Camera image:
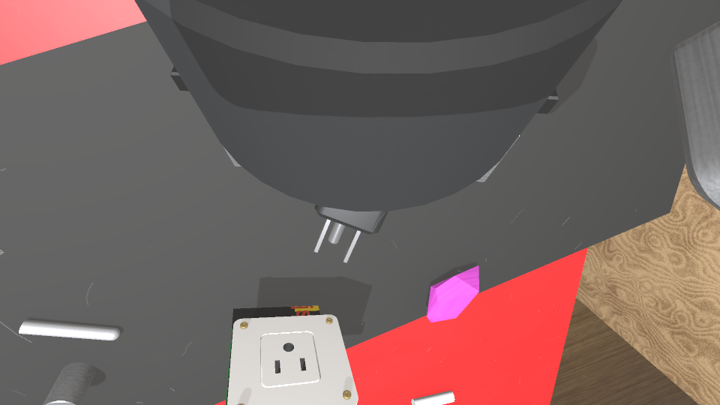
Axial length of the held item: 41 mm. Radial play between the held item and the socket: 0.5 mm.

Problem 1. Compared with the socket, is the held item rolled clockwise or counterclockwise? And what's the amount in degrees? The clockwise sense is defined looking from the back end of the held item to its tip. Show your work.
Across its tip, its midline runs from (316, 242) to (347, 253)
Matched to the socket, that would run from (316, 245) to (346, 250)
So it's rolled about 17° clockwise
So: Clockwise, 17 degrees
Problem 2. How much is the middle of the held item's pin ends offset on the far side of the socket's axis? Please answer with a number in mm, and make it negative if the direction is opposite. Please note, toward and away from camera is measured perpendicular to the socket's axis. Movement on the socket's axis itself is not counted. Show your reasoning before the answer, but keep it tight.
Tip at (331, 247), socket at (289, 356)
Gap along the axis ≈ 70.8 mm
Pushed straight in, it lands at (307, 359)
Its miss has a component of 0.2 px toward the camera
Scale that way ≈ 1.68 px/mm
Offset = 0.2 / 1.68 = 0.1 mm
So: -0.1
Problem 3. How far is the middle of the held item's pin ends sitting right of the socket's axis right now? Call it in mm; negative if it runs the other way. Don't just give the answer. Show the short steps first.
Tip at (331, 247), socket at (289, 356)
Gap along the axis ≈ 70.8 mm
Pushed straight in, it lands at (307, 359)
Its miss has a component of 18.4 px right
Scale that way ≈ 1.93 px/mm
Offset = 18.4 / 1.93 = 9.5 mm
So: +9.5
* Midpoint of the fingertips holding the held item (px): (359, 187)
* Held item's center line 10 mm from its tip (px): (340, 228)
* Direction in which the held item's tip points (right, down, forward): [-0.38, 0.86, 0.33]
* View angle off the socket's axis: 38 degrees
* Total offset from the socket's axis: 9.6 mm
